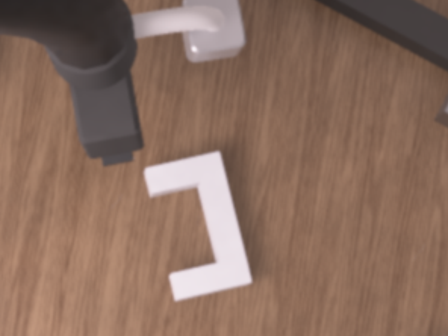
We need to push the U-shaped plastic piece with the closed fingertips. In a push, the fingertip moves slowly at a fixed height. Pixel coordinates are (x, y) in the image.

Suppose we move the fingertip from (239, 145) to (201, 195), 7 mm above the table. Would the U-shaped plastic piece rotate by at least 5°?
Yes.
